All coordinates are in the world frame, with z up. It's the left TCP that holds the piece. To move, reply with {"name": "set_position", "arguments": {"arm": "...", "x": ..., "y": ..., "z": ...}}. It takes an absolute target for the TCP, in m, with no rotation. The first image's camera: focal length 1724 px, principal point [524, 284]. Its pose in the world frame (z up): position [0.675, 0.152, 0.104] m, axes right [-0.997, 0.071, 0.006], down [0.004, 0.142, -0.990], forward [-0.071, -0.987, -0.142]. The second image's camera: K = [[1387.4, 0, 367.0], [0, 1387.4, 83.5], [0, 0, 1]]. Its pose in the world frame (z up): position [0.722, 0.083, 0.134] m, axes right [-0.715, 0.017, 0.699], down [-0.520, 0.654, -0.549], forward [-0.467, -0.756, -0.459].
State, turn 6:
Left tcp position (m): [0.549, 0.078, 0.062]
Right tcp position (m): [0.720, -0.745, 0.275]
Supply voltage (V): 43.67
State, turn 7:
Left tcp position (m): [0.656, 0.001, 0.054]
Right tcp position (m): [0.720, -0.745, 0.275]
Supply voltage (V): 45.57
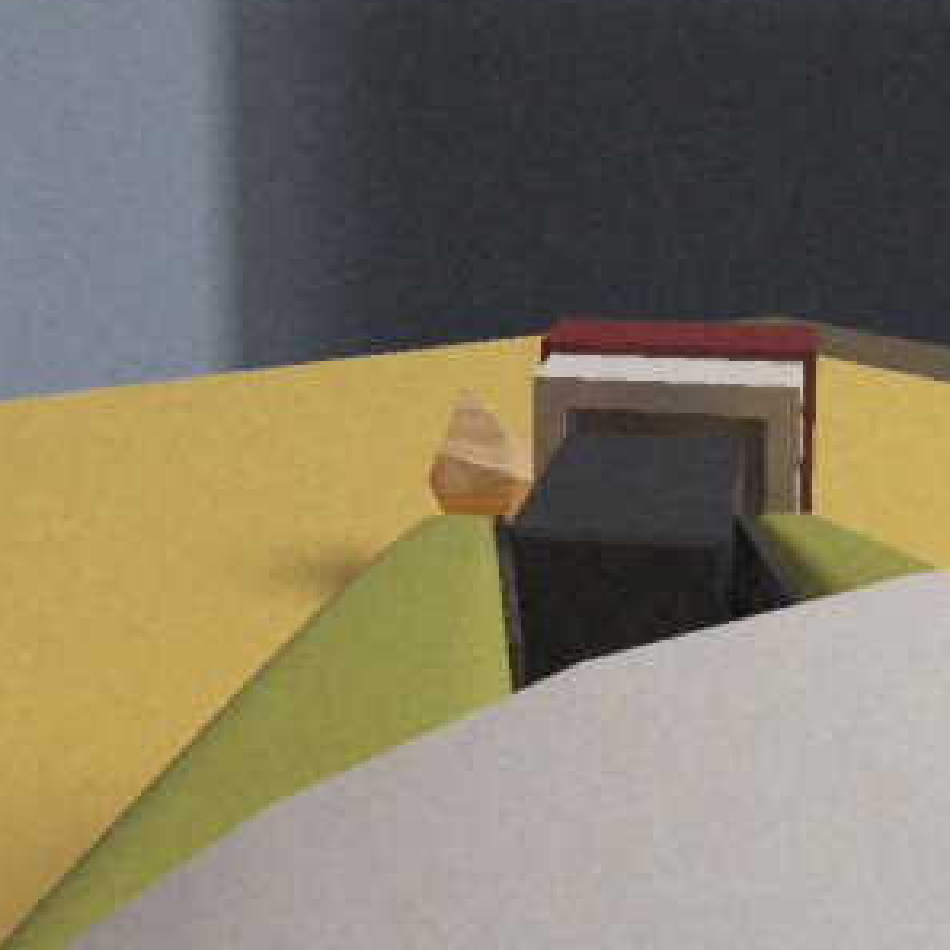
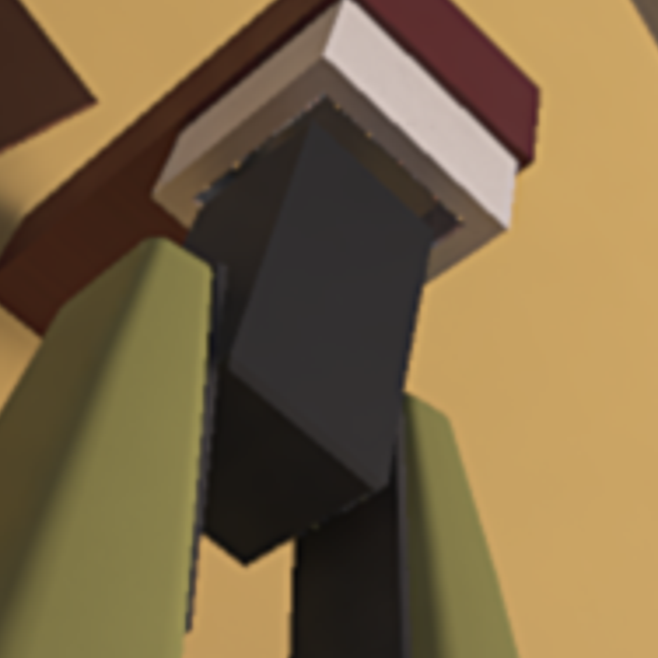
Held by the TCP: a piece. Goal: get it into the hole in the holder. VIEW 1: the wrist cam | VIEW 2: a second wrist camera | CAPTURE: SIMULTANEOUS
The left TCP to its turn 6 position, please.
{"name": "set_position", "arguments": {"arm": "left", "x": 0.549, "y": 0.078, "z": 0.062}}
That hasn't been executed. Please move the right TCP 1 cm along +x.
{"name": "set_position", "arguments": {"arm": "right", "x": 0.730, "y": -0.745, "z": 0.275}}
